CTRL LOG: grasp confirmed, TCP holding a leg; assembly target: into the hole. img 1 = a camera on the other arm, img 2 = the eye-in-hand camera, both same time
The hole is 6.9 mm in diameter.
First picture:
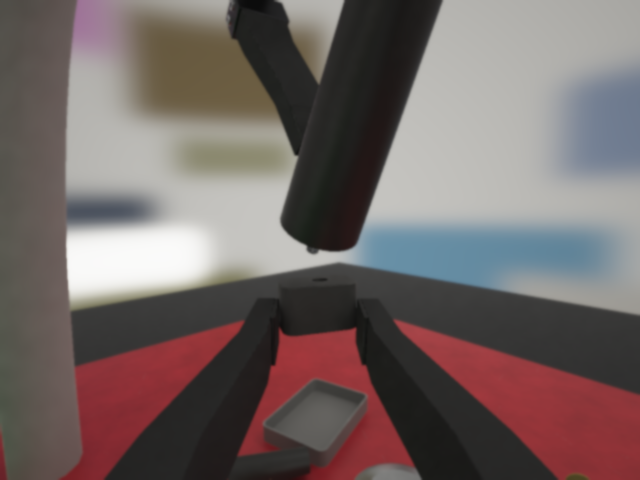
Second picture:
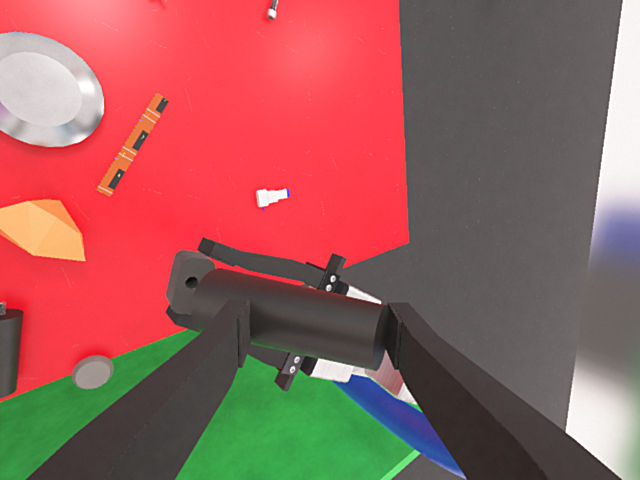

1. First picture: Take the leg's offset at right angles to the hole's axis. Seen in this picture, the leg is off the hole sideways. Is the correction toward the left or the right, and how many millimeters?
Toward the right, 3.2 mm
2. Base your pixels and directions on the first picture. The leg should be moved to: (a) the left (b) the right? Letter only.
b
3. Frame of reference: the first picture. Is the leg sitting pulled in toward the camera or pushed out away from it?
Pulled in toward the camera, 1.9 mm.
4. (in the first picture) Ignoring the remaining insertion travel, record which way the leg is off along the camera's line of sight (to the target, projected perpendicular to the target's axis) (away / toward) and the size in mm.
Toward, 1.9 mm
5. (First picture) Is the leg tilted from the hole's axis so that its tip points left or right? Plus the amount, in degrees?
16.1° left
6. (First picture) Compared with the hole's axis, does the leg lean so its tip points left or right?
left
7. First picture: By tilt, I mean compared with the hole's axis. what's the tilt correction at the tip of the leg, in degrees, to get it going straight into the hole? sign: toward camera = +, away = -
+28.2°
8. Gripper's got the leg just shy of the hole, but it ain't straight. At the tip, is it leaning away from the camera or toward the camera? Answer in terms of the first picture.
Away
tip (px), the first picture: (312, 250)
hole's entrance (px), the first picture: (319, 279)
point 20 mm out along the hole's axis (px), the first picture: (319, 234)
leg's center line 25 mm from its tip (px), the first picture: (328, 200)
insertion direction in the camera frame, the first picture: [0.02, 0.99, 0.10]
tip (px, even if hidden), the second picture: (198, 296)
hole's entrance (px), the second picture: (192, 282)
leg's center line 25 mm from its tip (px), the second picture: (235, 304)
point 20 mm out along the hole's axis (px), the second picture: (200, 293)
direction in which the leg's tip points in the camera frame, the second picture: [-0.90, -0.10, 0.42]
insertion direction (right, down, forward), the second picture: [-0.54, -0.18, 0.83]
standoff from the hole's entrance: 13.4 mm
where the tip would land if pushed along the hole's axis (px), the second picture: (192, 289)
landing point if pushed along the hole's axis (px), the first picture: (312, 280)
